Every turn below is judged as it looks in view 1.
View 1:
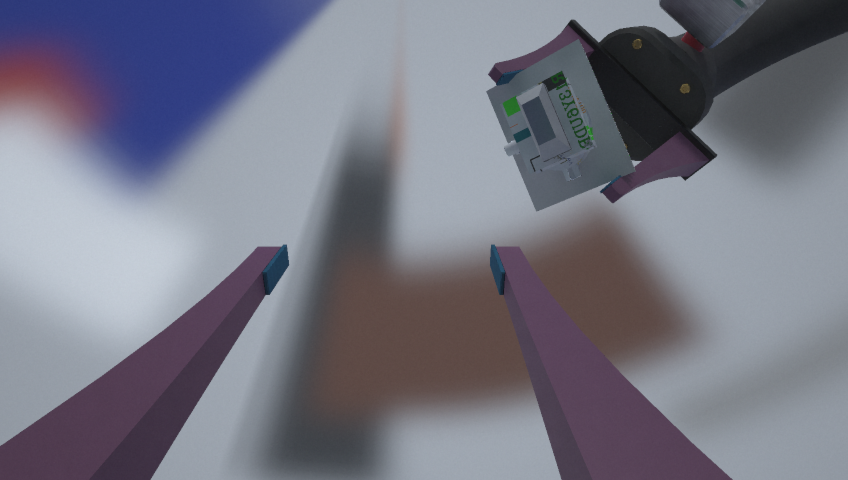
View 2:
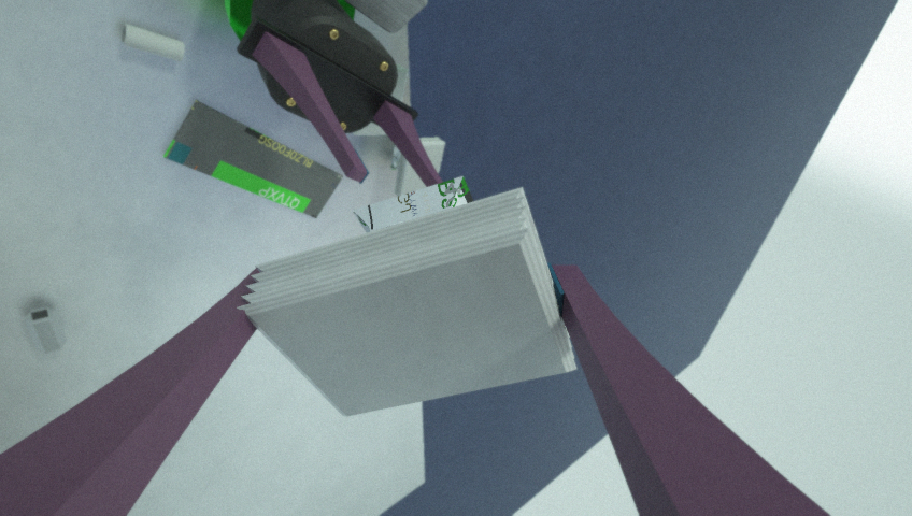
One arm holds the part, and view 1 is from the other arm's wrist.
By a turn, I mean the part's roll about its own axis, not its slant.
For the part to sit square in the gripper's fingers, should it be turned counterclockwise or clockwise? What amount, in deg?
Counterclockwise, 19.9 deg
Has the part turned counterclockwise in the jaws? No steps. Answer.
No
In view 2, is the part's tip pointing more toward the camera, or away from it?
Away
